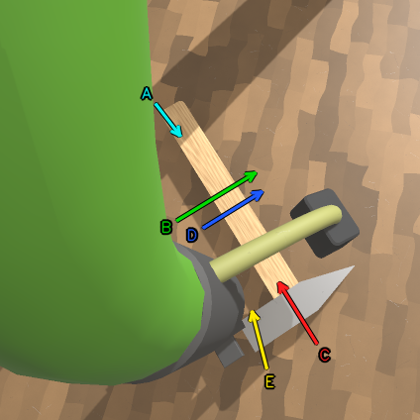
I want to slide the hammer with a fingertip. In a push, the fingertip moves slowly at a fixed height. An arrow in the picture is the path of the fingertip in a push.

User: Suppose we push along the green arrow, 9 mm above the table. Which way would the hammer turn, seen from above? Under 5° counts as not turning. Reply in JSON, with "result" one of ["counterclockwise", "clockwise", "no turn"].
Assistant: {"result": "clockwise"}
